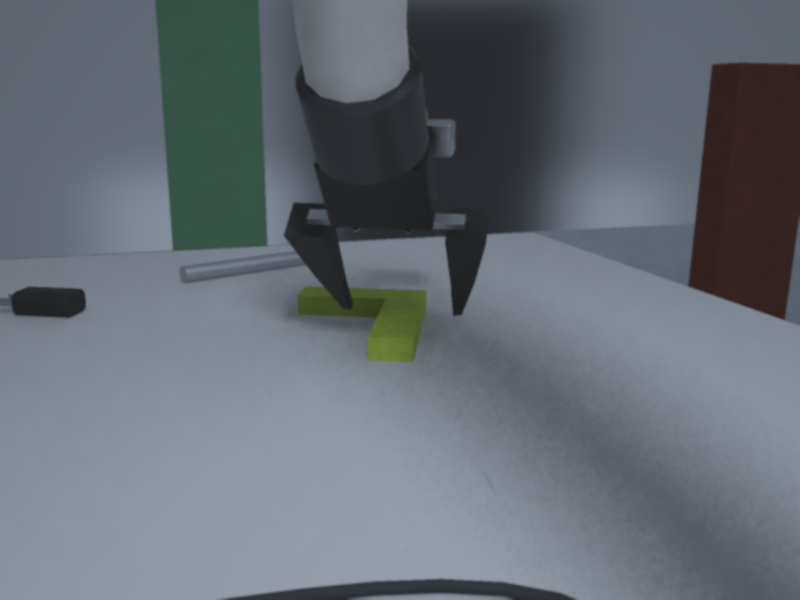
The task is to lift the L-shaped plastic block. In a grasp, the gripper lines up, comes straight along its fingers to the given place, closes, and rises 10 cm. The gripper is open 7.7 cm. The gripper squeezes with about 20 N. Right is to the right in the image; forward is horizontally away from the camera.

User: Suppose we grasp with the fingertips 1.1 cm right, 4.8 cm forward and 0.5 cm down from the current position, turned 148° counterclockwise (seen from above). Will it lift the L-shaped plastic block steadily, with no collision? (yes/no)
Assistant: no
